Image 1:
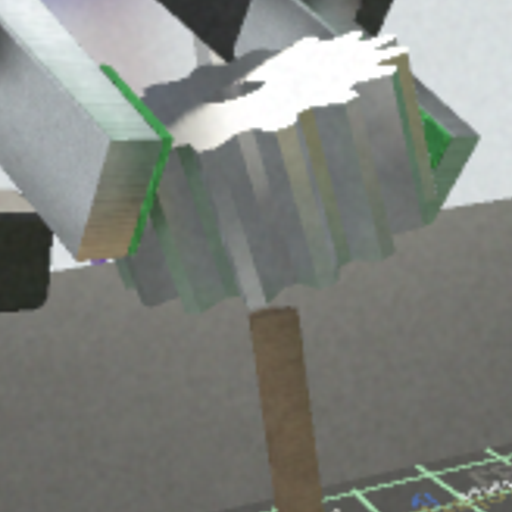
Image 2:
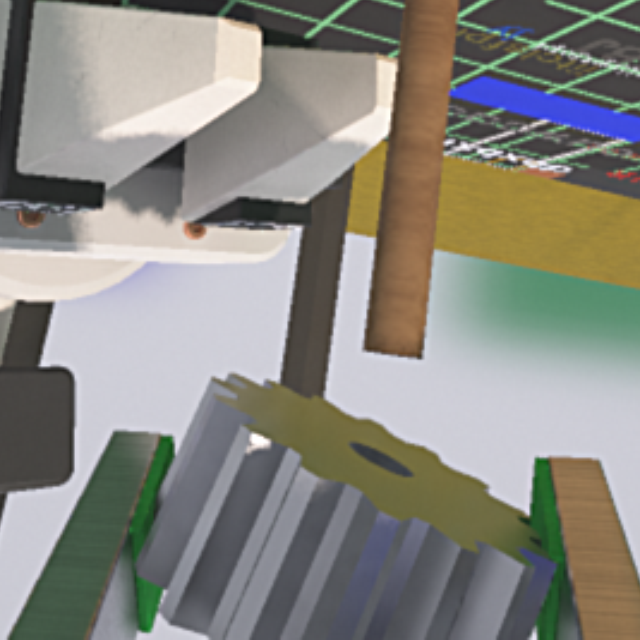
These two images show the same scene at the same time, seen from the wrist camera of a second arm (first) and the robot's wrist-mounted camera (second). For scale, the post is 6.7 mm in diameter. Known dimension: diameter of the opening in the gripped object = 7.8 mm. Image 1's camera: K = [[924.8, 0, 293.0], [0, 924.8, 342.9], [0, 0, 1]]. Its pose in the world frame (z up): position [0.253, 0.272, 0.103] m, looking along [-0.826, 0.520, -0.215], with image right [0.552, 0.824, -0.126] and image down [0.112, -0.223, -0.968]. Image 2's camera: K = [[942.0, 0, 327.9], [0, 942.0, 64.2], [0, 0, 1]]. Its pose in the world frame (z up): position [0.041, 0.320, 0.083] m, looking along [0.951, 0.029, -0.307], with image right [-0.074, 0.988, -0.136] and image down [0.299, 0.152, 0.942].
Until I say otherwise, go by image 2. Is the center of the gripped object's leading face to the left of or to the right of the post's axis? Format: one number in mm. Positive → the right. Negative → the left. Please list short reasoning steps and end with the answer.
Leading end at x=380, y=459, post at x=392, y=354
Gap along the axis ≈ 11.0 mm
Pushed straight on, it lands at x=392, y=355
Its miss has a component of 0.2 px to the right
Scale that way ≈ 8.97 px/mm
Offset = 0.2 / 8.97 = 0.0 mm
=> 0.0
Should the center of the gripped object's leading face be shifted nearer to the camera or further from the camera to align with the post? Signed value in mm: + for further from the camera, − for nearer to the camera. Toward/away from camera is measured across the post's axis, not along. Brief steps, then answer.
Image 2: leading end at x=380, y=459, post at x=392, y=354
Image 1: leading end at x=277, y=229, post at x=273, y=312
Let g be the gap along the axis, d the offset away from image 2's camera, and s the offset to the right in image 2
s ≈ 0.0 mm
In image 2 it looks 11.1 mm out along the axis: 1.0 g + 0.02 d = 11.1
In image 1 it looks 1.9 mm across the axis (right is positive): 0.63 d + 0.78 s = 1.9
Solving: g = 11.0 mm, d = 3.0 mm
=> -3.0
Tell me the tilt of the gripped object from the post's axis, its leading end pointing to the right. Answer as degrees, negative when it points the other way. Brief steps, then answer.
Leading end at x=380, y=459
10 mm back along its center line: x=343, y=547
If it were straight, that would be at x=369, y=559
The difference has a component of 27.6 px to the left
At about 9.34 px/mm, that's 27.6 / 9.34 = 3.0 mm
Its rear end leans asin(3.0 / 10) = 17° that way, so its leading end points to the right
=> 17
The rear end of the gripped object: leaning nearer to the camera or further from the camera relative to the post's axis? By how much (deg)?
Further, 7 deg
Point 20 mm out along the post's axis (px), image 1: x=252, y=160
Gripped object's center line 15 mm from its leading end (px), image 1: x=243, y=118
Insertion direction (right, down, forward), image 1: [0.13, 0.97, 0.22]
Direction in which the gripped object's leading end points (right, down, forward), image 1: [0.26, 0.84, 0.48]
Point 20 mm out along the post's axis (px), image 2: x=370, y=554
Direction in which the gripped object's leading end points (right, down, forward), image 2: [0.41, -0.90, 0.15]
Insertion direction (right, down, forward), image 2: [0.14, -0.94, 0.31]
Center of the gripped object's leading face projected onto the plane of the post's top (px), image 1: x=287, y=313
